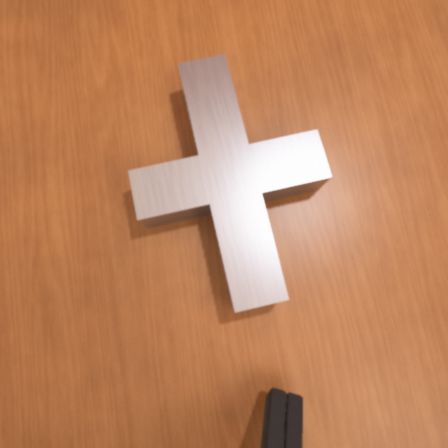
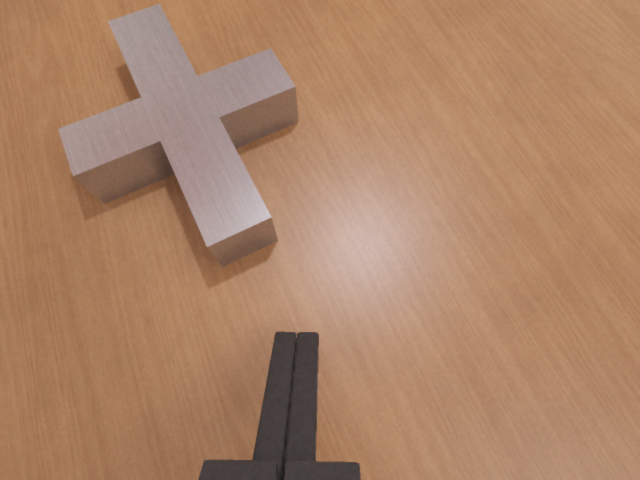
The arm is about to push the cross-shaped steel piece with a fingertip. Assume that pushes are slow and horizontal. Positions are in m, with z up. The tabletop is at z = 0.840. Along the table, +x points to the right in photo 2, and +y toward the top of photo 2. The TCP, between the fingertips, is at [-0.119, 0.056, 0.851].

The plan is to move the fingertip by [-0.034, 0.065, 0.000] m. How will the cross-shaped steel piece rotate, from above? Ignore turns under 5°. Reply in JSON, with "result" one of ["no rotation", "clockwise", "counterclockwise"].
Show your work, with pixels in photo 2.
The push goes from [297, 342] to [225, 195].
In photo 2, it goes mostly up.
The center of mass is at [188, 125].
The push's line passes through the center of mass.
Pushing up, through the center of mass, slides it with almost no turn.
Answer: {"result": "no rotation"}
